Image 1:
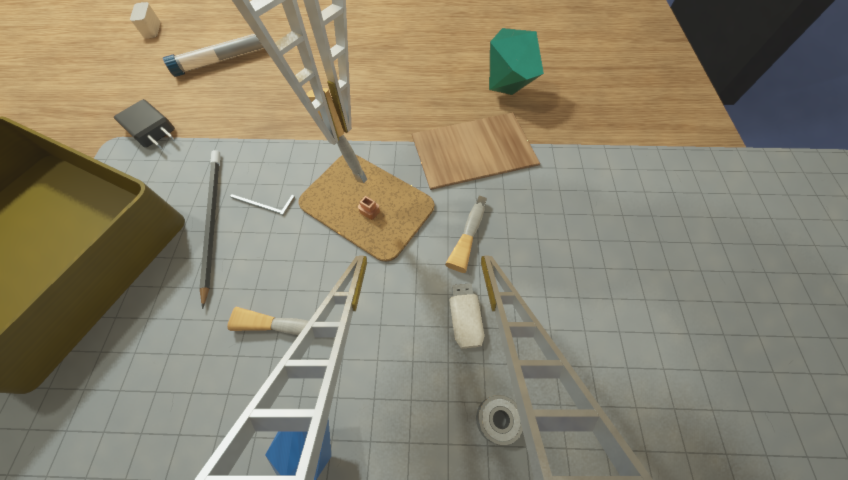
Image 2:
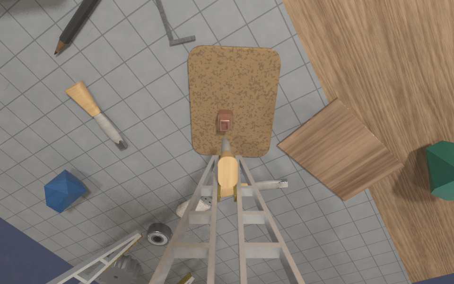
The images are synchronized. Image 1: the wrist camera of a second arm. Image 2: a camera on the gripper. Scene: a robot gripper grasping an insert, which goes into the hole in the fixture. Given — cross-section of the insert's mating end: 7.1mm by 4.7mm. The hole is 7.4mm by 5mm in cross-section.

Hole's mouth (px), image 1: (367, 201)
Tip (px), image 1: (362, 180)
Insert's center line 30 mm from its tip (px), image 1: (343, 144)
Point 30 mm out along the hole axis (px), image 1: (360, 177)
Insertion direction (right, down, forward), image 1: [0.01, 0.46, 0.89]
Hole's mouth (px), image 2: (224, 125)
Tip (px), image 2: (225, 142)
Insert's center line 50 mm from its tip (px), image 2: (226, 163)
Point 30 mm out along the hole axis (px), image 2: (222, 148)
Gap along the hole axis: 23.7 mm
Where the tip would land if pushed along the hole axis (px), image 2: (226, 124)
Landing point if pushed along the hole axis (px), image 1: (367, 199)

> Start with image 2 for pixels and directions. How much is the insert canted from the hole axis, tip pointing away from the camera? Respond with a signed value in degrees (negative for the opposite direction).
23

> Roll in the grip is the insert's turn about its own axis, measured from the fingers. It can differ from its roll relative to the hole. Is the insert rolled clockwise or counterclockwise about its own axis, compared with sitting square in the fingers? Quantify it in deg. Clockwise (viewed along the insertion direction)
Can't tell exactly from this view: probably between 6 deg clockwise and 22 deg counterclockwise. A closer look or another angle would help.

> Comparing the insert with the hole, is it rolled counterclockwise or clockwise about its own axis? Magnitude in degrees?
Hard to tell from this view: probably between 13 deg clockwise and 15 deg counterclockwise. A closer look or another angle would help.

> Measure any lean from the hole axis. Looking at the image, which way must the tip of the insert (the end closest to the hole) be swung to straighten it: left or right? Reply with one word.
right

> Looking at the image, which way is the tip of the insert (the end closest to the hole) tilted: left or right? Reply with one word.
left

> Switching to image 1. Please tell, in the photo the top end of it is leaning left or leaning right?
left
